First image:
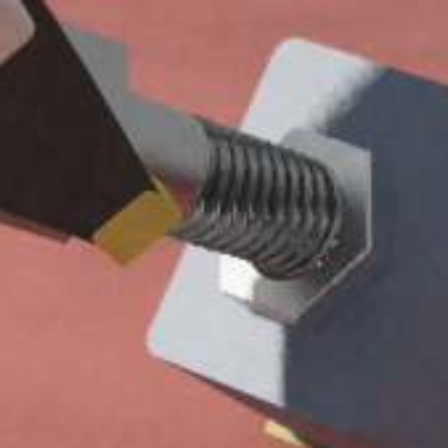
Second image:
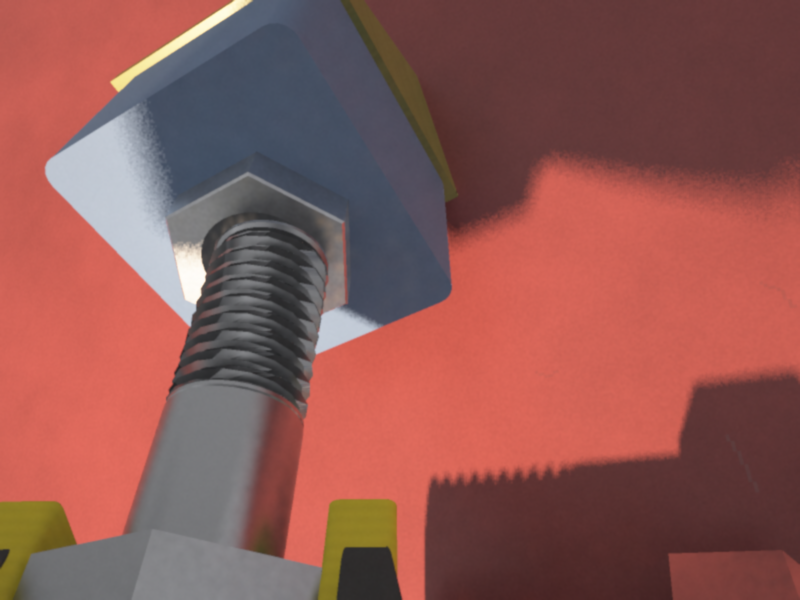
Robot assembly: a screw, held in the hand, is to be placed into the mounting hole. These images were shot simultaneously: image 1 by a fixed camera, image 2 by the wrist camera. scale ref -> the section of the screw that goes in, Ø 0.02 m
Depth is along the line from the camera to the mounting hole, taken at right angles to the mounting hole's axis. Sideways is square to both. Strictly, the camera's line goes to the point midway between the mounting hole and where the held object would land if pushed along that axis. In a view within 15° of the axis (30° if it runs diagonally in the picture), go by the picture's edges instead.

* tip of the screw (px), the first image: [303, 218]
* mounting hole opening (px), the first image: [293, 221]
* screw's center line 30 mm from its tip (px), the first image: [173, 172]
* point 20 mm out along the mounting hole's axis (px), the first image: [224, 176]
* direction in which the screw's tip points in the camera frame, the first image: [0.69, 0.07, 0.72]
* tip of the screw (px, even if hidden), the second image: [273, 259]
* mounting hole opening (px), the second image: [260, 263]
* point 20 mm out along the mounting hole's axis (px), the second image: [235, 337]
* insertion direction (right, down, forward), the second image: [0.01, -0.61, 0.79]
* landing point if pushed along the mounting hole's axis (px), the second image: [275, 251]
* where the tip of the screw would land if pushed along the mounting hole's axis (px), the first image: [311, 223]

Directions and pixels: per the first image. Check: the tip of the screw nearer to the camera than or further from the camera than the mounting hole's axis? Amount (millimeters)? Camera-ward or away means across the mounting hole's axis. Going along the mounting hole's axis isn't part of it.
nearer, 4 mm

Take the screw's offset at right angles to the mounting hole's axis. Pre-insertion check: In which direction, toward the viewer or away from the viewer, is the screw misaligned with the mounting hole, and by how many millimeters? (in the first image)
Toward the viewer, 4 mm

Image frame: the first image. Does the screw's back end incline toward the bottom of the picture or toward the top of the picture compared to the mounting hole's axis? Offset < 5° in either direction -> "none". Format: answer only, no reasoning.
down

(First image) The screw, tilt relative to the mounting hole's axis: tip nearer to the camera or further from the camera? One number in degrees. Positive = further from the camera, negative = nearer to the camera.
-5

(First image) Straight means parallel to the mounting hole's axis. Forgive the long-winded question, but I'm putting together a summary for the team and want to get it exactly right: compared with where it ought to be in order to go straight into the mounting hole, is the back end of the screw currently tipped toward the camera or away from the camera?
Away

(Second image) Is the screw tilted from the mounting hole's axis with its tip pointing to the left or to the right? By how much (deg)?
left, 3°

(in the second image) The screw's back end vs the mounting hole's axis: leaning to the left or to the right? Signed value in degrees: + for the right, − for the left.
3
